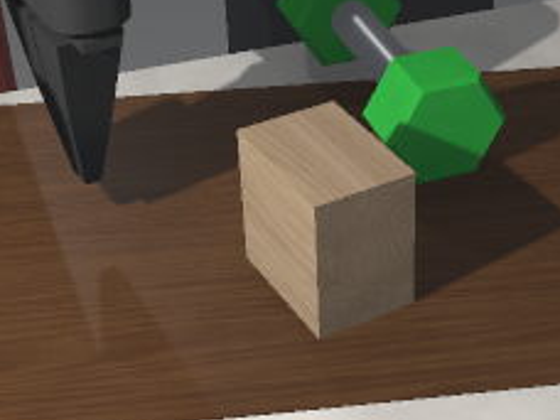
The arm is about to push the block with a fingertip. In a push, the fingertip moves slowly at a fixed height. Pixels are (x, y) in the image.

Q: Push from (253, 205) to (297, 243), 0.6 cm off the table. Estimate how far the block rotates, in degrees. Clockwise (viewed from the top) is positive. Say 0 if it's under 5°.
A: 0
